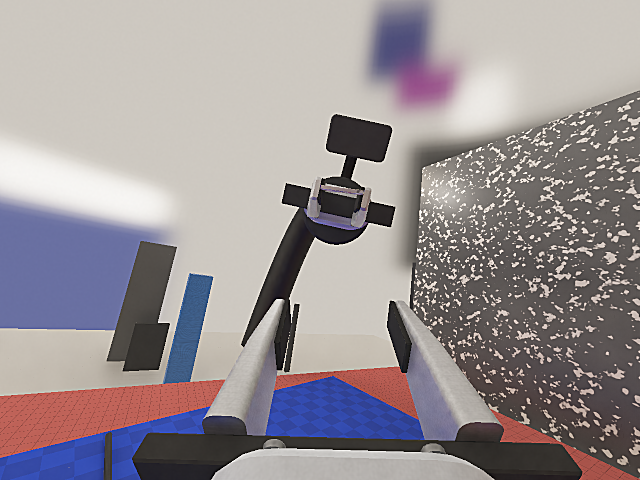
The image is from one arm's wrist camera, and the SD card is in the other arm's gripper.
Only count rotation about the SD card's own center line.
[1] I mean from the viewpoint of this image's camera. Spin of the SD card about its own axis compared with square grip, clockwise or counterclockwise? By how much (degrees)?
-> Counterclockwise, 5 degrees
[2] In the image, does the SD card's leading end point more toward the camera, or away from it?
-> Toward
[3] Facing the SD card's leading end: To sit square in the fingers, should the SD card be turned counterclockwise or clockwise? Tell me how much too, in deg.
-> Clockwise, 5 degrees
